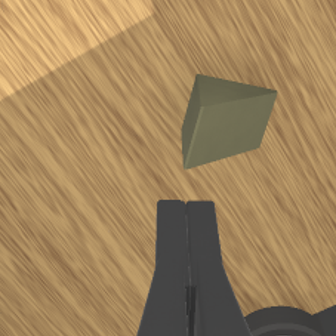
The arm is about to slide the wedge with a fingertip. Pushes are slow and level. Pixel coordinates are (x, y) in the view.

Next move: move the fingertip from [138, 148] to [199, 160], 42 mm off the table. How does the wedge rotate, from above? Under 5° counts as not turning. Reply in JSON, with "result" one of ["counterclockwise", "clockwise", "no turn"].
{"result": "counterclockwise"}
